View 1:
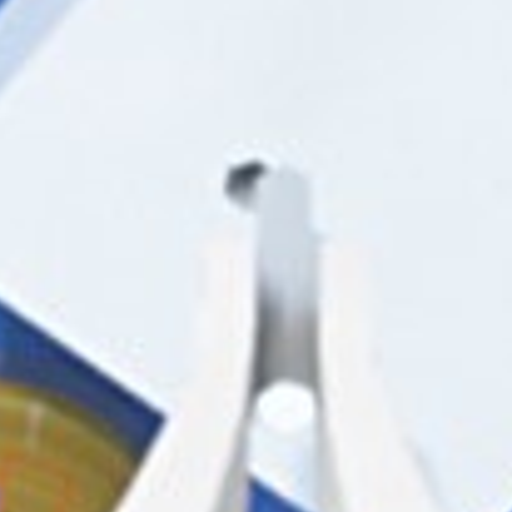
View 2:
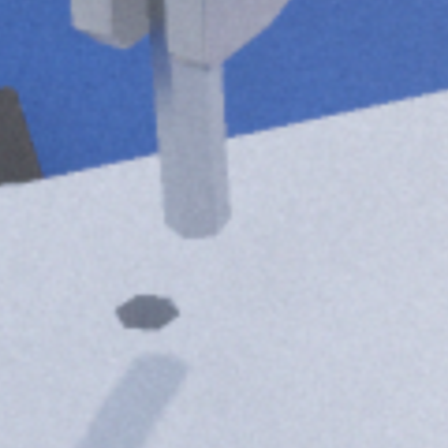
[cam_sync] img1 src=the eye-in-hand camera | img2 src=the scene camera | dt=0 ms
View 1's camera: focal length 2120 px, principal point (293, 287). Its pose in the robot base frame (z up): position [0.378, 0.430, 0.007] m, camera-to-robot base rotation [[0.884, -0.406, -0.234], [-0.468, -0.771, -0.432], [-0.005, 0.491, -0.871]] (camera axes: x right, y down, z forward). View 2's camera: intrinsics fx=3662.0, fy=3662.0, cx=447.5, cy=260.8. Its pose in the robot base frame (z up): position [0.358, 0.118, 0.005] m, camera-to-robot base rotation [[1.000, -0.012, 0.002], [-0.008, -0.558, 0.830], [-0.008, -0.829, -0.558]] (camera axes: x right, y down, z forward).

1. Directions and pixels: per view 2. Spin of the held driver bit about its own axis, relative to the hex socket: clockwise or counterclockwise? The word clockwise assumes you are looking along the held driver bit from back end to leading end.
counterclockwise
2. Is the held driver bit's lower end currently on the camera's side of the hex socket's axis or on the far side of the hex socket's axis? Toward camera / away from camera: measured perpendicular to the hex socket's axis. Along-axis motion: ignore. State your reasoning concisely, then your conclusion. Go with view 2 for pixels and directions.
View 2: leading end at (198, 224), hex socket at (147, 312)
View 1: leading end at (285, 188), hex socket at (251, 185)
Let g be the gap along the axis, d the offset away from view 2's camera, and s the offset to the right in view 2
s ≈ 4.4 mm
In view 2 it looks 6.7 mm out along the axis: 0.82 g + 0.57 d - 0.01 s = 6.7
In view 1 it looks 0.1 mm out along the axis: 0.45 g - 0.72 d - 0.53 s = 0.1
Solving: g = 7.4 mm, d = 1.2 mm
Final answer: far side
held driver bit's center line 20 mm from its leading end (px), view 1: (286, 316)
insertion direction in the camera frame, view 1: [0.00, -0.49, 0.87]
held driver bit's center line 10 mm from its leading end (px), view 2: (190, 119)
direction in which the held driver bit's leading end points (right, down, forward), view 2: [0.02, 0.80, 0.59]
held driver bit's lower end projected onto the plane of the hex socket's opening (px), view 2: (202, 300)
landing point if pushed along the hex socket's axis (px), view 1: (285, 151)
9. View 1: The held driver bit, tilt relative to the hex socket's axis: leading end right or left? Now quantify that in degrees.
1° left
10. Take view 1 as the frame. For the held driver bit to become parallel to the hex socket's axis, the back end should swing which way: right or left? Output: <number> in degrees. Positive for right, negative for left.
-1
